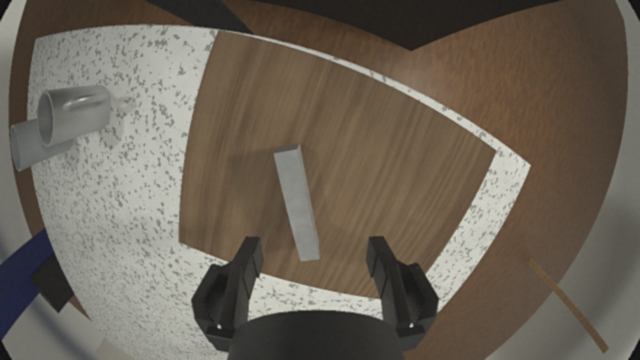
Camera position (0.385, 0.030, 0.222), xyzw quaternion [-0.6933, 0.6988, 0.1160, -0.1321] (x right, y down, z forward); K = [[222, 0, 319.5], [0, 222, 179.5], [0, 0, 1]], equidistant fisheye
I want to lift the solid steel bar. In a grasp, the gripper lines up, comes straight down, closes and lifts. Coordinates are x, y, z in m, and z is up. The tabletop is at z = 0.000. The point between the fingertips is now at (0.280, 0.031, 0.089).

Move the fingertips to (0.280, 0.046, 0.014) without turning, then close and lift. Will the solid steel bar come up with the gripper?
Yes.

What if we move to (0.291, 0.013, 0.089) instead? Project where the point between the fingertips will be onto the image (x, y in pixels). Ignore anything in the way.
(338, 237)

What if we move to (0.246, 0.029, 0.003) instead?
(316, 227)

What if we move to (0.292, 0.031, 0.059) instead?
(314, 216)

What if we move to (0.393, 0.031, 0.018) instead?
(313, 92)
